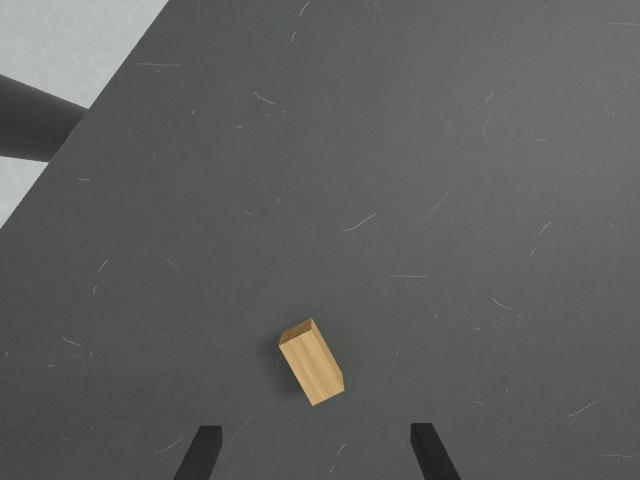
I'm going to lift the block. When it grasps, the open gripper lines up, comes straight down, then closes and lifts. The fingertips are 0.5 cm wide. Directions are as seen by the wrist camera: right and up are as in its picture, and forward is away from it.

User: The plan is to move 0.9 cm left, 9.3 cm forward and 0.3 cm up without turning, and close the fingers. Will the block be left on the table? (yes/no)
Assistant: no

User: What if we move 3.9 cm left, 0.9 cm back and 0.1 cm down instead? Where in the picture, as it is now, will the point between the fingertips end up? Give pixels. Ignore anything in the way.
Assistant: [198, 454]

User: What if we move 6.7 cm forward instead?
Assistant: [317, 364]

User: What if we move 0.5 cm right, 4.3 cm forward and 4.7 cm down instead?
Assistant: [327, 479]
